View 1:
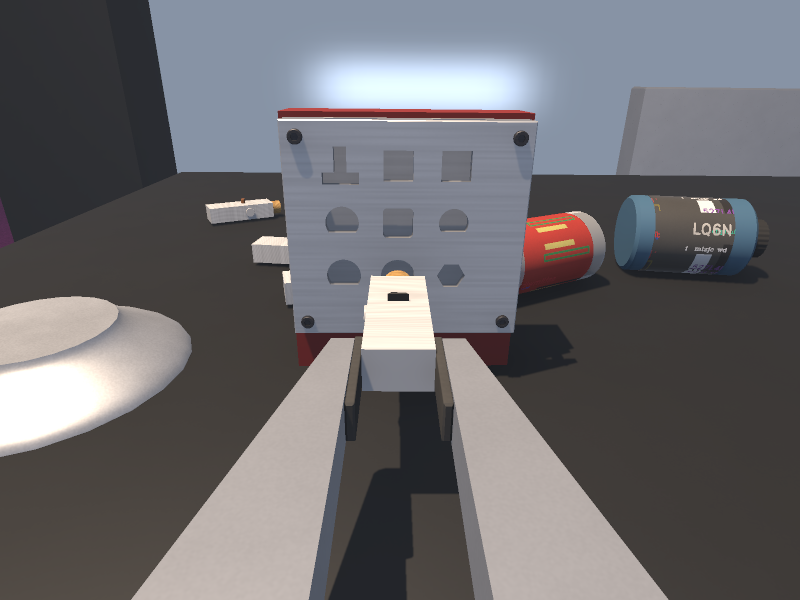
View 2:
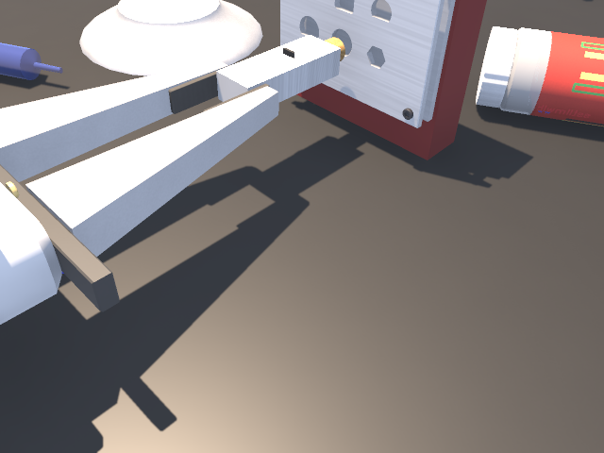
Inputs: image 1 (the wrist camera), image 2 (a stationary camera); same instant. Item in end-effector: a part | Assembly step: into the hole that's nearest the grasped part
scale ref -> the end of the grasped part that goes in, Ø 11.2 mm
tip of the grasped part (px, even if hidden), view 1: [397, 283]
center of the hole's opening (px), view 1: [397, 275]
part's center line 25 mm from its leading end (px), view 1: [397, 311]
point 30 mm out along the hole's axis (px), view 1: [399, 308]
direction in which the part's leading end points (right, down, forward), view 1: [-0.01, -0.39, 0.92]
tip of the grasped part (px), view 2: [336, 49]
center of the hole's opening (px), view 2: [341, 42]
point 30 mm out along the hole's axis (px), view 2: [295, 63]
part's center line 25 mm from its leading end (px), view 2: [298, 65]
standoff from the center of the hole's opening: 3.0 mm
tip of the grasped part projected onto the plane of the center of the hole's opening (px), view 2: [341, 47]
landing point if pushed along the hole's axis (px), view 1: [397, 280]
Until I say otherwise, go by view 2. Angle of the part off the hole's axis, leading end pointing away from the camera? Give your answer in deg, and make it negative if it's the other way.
-0.5
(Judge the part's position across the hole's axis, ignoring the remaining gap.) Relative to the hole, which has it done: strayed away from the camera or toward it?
away
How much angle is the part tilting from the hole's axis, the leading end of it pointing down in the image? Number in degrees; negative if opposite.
1.0
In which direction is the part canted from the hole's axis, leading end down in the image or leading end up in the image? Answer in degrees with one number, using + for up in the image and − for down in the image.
-1.0
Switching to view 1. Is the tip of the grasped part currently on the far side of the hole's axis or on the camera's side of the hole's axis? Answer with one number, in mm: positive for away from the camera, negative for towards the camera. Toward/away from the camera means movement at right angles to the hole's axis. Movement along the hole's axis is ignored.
2.1
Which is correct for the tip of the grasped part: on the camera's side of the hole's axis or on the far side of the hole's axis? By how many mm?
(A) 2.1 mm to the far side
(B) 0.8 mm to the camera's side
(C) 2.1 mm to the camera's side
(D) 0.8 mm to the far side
A
